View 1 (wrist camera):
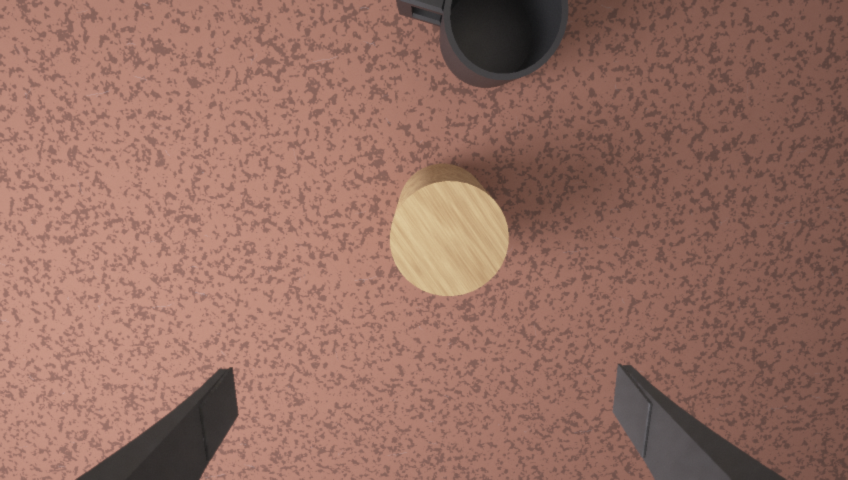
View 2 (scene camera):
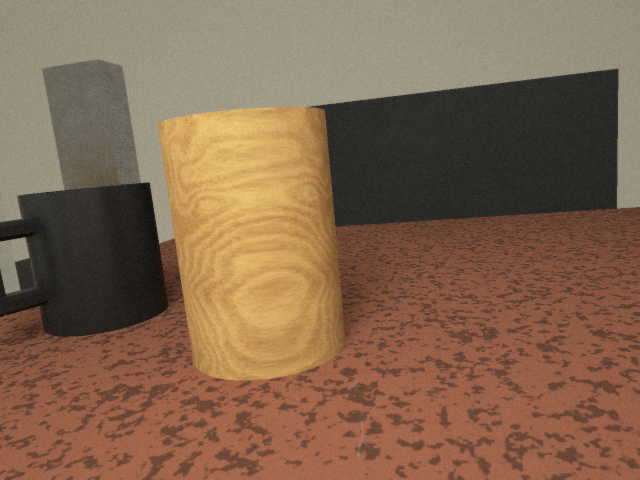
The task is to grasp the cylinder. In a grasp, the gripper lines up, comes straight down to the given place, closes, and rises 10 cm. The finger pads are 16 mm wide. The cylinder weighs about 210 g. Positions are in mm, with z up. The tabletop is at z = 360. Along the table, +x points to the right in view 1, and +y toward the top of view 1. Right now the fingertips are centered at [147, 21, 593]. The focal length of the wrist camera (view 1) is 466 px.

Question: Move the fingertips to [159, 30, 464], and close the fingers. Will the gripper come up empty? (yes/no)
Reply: yes

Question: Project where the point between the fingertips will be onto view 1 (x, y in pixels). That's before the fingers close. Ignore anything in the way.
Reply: [445, 243]

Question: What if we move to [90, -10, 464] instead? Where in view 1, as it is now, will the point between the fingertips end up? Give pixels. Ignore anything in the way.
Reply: [324, 310]

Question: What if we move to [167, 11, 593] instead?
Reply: [491, 419]
